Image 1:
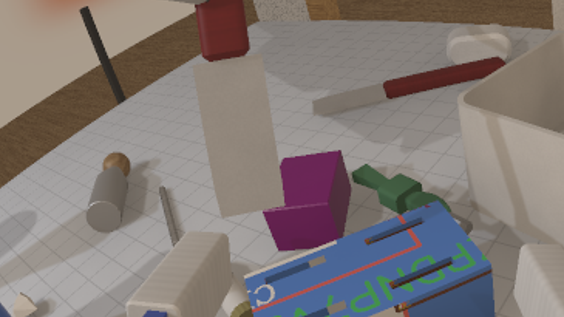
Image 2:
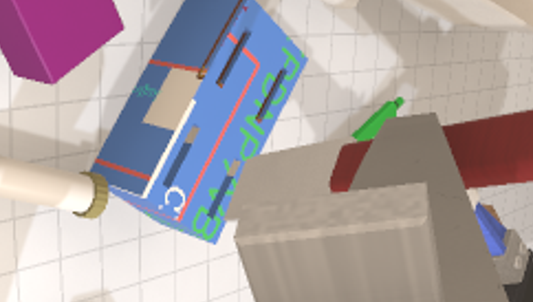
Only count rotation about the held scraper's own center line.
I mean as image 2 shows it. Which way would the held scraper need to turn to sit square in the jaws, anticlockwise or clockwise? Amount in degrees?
clockwise, 30 degrees

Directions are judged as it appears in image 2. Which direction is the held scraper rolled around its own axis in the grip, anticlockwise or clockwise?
anticlockwise

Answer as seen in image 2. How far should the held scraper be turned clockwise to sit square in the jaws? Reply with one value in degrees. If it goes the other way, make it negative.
+30
